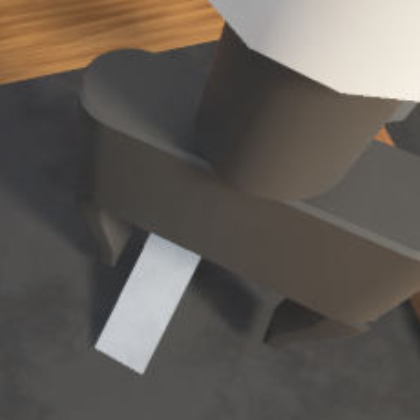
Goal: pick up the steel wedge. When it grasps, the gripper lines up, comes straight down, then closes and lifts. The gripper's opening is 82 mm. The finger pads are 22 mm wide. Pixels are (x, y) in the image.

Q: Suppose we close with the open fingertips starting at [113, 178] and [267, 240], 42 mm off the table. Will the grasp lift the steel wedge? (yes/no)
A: yes
